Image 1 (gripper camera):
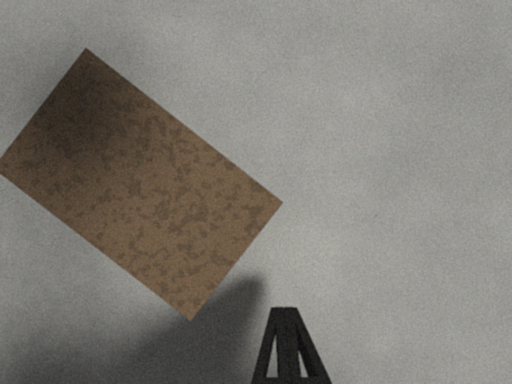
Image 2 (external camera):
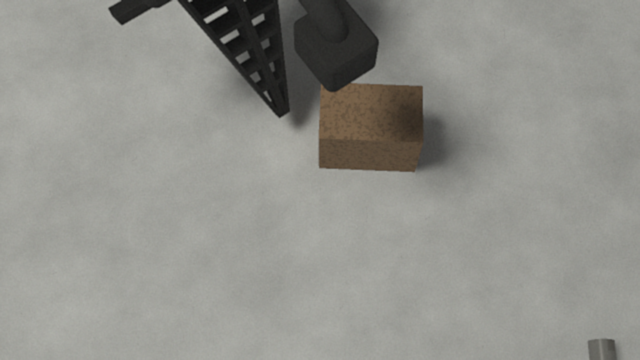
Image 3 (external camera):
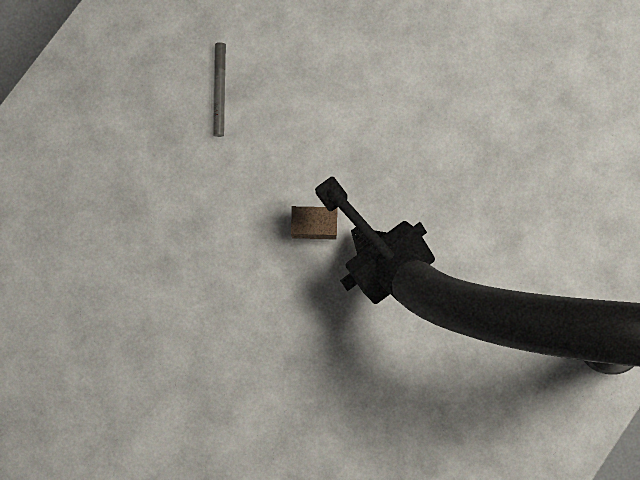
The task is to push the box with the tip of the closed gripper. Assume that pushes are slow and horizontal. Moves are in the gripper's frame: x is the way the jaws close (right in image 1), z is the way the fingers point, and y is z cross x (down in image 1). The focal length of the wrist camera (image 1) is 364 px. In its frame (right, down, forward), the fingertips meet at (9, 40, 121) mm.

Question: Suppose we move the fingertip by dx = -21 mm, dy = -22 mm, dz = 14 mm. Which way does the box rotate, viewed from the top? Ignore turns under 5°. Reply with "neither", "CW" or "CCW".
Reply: neither
